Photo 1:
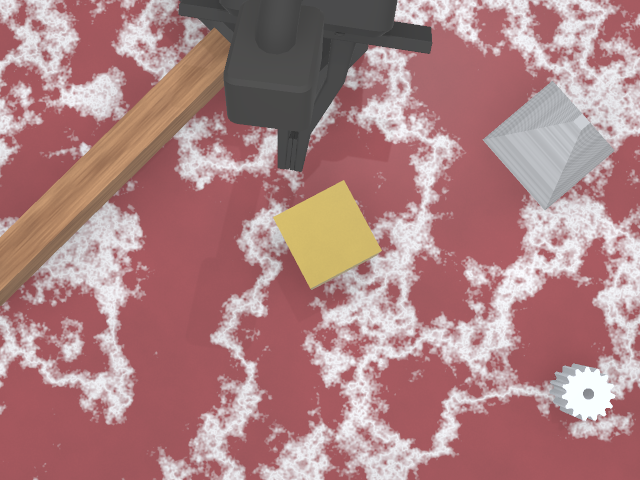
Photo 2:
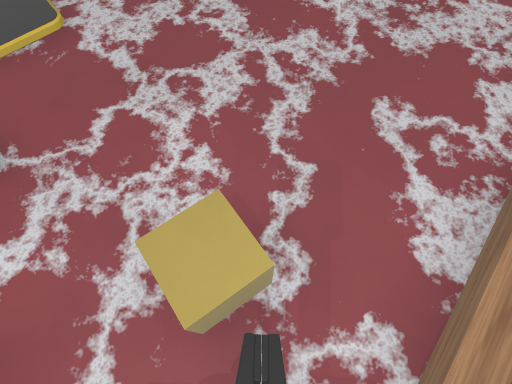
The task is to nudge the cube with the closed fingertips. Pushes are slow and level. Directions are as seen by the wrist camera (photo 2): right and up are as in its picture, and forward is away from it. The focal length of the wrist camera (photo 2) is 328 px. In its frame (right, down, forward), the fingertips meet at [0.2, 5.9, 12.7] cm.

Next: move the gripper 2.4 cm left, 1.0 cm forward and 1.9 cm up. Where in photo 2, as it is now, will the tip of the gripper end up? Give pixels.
[203, 288]

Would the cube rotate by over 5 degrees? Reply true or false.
true
